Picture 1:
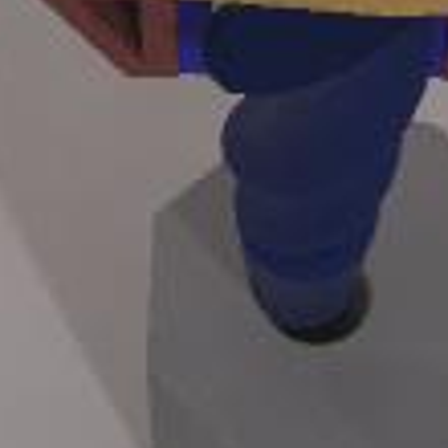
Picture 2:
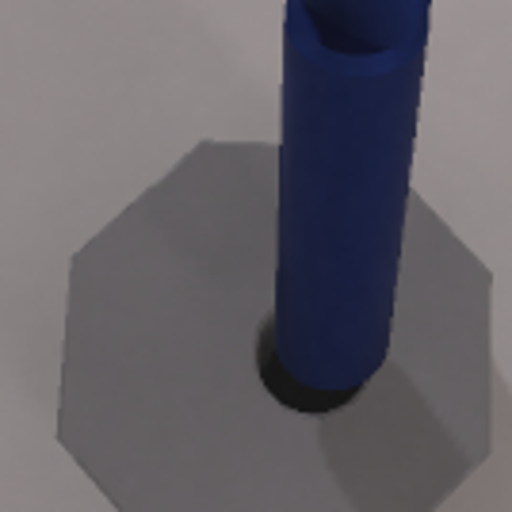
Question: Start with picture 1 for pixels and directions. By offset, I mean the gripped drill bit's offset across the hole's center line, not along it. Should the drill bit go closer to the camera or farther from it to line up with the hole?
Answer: Farther
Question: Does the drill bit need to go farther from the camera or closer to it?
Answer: Farther from the camera, by 0.8 mm.
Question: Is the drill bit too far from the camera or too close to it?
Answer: Too close to the camera, by 0.8 mm.
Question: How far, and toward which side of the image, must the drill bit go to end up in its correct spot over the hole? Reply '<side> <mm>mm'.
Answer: right 1.9mm
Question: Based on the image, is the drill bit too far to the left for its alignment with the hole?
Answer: Yes
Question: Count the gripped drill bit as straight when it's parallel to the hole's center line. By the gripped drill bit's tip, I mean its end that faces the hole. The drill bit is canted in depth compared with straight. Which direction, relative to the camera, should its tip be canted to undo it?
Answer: Toward the camera
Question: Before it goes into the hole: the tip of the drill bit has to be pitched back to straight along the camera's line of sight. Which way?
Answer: Toward the lens
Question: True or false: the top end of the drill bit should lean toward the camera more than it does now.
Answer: False
